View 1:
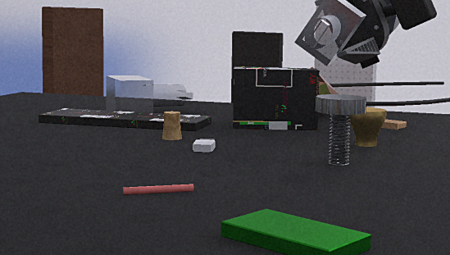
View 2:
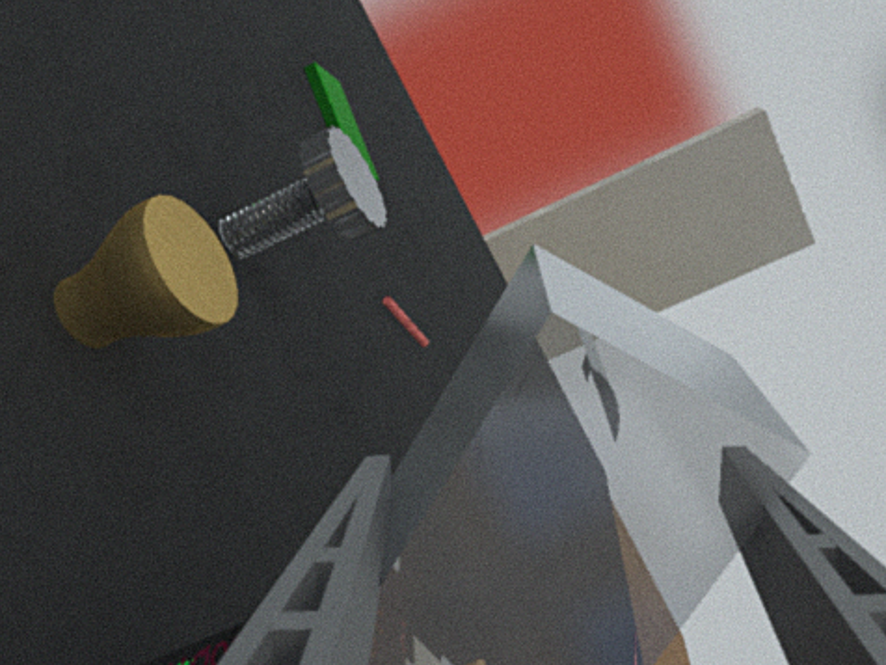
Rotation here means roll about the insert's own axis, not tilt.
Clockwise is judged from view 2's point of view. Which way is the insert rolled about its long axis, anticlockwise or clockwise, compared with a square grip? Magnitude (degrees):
clockwise, 31 degrees

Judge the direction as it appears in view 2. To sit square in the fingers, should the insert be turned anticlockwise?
yes
